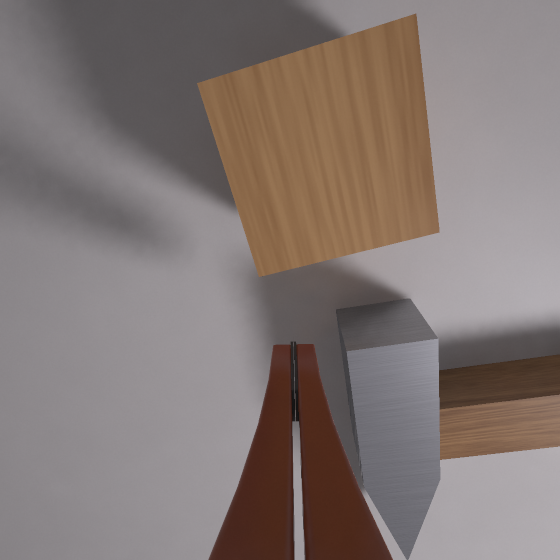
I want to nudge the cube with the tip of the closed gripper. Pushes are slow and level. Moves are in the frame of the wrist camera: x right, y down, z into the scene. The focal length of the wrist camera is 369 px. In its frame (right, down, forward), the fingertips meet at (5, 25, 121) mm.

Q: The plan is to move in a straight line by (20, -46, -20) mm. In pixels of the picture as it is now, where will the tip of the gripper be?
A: (368, 202)

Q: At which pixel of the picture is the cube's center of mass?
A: (318, 154)

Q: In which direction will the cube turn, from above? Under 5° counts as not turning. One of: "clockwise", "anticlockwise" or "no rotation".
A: anticlockwise

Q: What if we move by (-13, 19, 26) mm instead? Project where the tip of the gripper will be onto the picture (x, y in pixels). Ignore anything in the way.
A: (258, 388)

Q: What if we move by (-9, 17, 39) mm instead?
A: (269, 375)

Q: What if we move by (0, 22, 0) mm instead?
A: (293, 421)

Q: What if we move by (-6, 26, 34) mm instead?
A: (276, 401)
